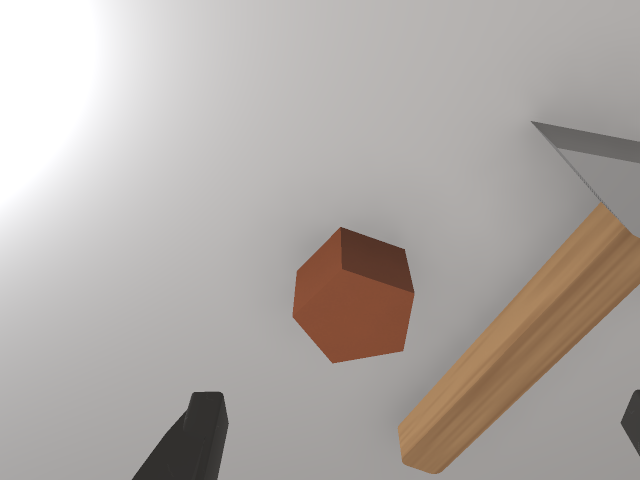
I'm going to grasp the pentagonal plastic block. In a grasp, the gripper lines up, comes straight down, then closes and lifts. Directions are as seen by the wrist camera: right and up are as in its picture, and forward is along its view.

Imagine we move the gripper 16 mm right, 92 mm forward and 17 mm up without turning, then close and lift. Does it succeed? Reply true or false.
false

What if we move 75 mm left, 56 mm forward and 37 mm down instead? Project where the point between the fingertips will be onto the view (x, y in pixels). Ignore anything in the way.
(177, 459)

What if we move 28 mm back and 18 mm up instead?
(455, 360)

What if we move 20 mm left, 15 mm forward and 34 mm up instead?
(337, 262)

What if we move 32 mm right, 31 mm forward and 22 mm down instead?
(508, 447)

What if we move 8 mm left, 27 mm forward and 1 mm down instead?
(377, 381)
